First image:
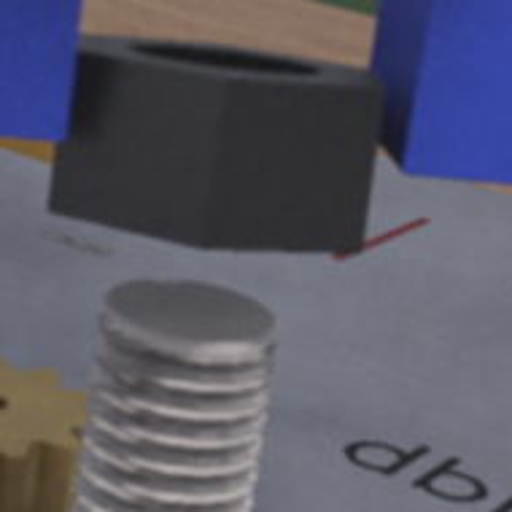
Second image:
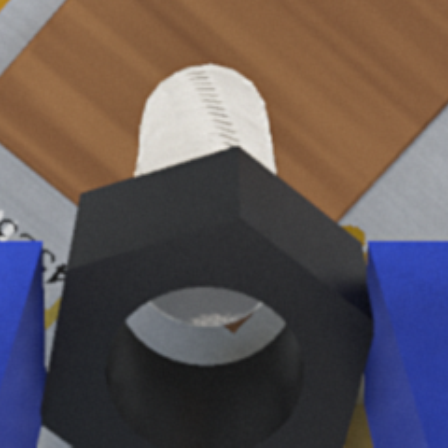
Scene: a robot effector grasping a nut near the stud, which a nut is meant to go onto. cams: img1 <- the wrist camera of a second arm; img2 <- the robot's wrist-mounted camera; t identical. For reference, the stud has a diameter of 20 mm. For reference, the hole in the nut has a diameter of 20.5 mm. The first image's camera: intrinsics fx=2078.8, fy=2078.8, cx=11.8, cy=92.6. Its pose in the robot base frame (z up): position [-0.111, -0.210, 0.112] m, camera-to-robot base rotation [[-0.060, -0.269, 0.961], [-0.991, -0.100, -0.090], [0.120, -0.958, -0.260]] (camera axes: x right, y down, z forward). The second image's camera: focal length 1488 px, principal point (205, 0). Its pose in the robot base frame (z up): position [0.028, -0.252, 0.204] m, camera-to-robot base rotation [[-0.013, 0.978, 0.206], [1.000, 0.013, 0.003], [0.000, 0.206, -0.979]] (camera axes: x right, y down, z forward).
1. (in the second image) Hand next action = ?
Tilt the nut's tail end 8.1° towards the camera, pivoting on its leading end. Then push it straight on.
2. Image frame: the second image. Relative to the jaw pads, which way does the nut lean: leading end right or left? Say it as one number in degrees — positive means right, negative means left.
0.5
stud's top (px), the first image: (190, 309)
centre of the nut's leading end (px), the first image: (204, 218)
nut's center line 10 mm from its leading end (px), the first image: (216, 125)
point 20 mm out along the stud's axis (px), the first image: (218, 130)
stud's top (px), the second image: (205, 254)
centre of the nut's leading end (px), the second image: (206, 287)
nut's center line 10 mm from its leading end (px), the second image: (205, 336)
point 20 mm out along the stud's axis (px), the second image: (205, 324)
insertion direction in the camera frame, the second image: [0.00, -0.21, 0.98]
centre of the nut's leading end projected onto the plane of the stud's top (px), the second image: (206, 254)
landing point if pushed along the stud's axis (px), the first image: (190, 309)
